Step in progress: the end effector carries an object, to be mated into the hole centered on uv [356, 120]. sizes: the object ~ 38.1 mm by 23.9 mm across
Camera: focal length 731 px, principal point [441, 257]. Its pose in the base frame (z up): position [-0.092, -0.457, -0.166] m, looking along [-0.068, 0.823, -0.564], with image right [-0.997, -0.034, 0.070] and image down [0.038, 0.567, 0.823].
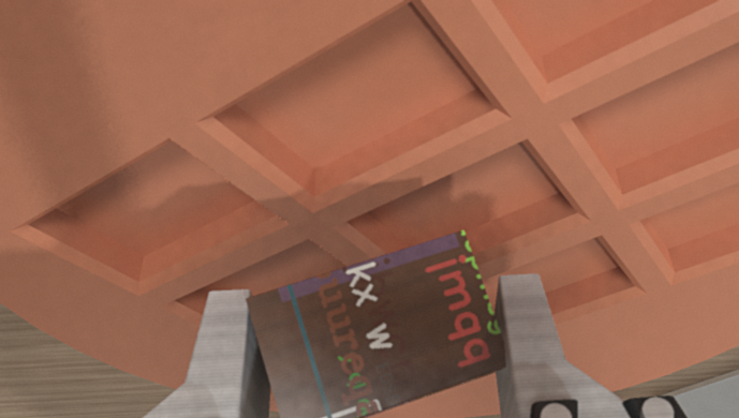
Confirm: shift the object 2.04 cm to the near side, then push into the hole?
Not yet. Tilt the object's tail end 17° left and 21° to the near side, pivoting on its leading end. Turn it 32° counterclockwise, as seen from its tail end. Then make that move, and push it straight in.
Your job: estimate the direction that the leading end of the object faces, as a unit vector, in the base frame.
[0.28, -0.36, -0.89]
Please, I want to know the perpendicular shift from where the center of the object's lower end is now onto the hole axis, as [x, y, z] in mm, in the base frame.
[-0.8, -20.4, 0.0]
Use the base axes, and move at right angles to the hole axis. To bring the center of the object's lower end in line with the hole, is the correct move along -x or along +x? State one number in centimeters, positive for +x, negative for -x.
-0.08
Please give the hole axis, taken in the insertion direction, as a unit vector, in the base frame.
[0.00, 0.00, -1.00]
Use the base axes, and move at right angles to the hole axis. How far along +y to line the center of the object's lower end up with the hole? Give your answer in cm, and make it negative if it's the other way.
-2.04
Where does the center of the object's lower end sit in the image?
[358, 277]
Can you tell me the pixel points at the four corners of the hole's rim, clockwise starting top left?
[211, 125], [411, 9], [497, 116], [314, 204]
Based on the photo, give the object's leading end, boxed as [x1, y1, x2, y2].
[245, 229, 463, 318]
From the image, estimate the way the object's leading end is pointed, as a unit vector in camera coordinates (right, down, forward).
[-0.32, -0.93, 0.18]
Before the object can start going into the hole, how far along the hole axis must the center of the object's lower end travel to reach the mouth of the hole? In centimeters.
1.94 cm
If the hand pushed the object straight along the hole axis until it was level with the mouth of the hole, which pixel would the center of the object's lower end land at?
[358, 195]
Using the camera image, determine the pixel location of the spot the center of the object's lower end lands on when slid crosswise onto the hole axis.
[356, 207]
